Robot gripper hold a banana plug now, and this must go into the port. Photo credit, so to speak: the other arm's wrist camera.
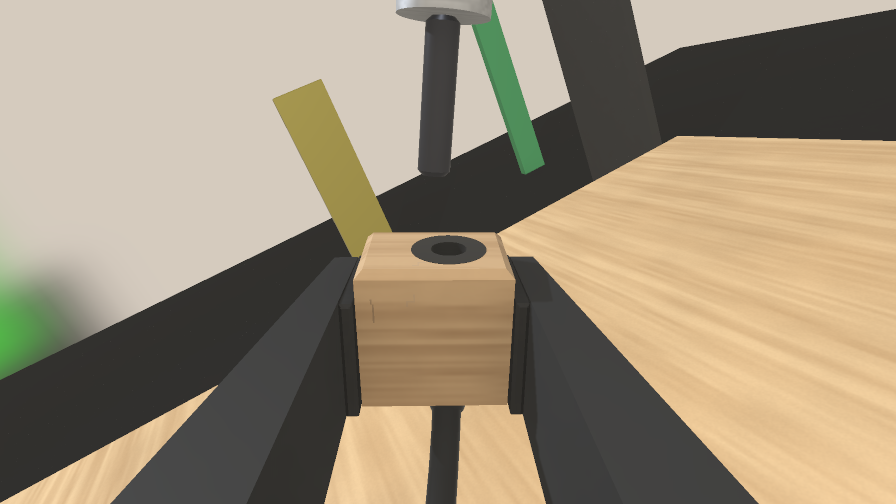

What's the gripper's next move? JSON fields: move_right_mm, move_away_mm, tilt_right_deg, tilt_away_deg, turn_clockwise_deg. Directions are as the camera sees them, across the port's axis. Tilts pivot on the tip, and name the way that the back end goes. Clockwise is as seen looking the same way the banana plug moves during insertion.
{"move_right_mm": 2.0, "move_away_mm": 0.2, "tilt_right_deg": -4, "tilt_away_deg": -6, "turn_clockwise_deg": 0}

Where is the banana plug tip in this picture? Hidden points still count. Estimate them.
(433, 175)

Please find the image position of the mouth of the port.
(448, 248)

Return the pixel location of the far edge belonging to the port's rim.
(448, 242)

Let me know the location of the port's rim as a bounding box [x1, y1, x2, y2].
[430, 242, 466, 256]

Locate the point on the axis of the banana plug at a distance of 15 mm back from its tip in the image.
(441, 45)

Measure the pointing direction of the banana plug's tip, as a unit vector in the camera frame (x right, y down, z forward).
[-0.07, 0.96, 0.28]

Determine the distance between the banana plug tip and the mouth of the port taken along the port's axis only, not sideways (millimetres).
9.9 mm

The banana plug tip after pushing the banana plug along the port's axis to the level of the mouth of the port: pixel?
(433, 249)

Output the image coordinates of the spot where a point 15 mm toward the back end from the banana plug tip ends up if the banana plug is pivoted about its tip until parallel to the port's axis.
(433, 43)
